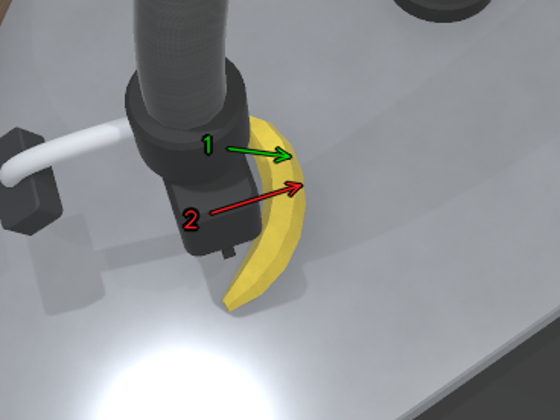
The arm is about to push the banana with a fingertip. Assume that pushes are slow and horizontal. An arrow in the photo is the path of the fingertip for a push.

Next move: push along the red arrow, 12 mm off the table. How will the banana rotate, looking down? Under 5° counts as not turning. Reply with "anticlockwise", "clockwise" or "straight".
clockwise
